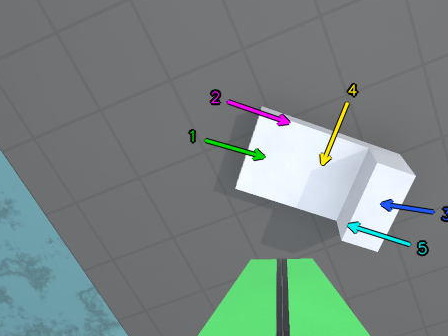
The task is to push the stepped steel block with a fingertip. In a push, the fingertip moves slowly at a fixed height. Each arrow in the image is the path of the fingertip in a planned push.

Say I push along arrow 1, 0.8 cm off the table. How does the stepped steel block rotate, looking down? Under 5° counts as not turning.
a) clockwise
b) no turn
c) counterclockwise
b
